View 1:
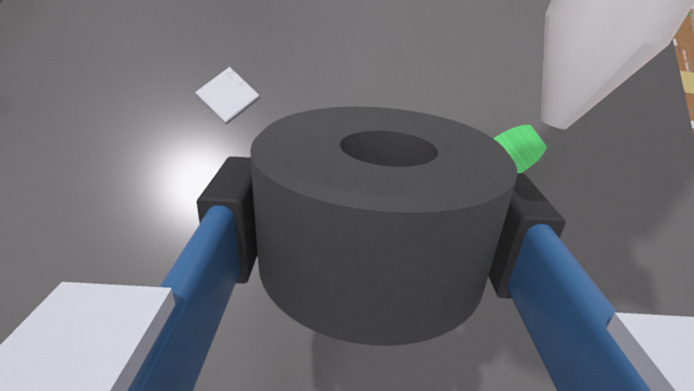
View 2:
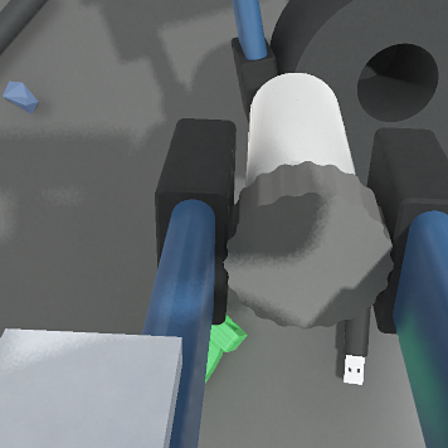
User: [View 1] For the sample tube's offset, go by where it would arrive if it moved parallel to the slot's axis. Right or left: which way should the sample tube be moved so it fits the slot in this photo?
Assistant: left

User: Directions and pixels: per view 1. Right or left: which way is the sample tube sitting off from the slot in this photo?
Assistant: right

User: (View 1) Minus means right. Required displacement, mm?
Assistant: 30.5 mm

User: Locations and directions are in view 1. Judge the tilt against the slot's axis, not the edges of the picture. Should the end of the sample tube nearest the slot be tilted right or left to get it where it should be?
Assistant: right

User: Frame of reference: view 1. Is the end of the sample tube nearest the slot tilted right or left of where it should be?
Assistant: left

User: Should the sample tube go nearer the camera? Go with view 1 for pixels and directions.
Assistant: No
